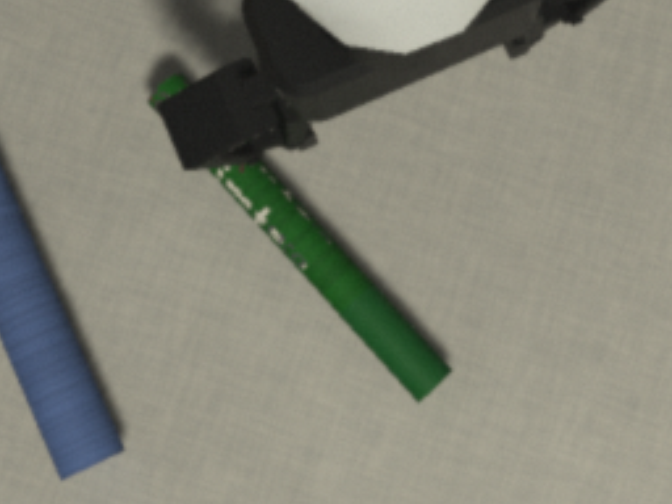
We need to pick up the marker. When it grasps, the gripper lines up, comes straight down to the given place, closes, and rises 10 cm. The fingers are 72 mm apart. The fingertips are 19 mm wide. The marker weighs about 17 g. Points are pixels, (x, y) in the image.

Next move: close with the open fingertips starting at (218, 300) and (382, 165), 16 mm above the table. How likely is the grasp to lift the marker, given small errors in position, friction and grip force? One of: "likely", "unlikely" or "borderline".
unlikely
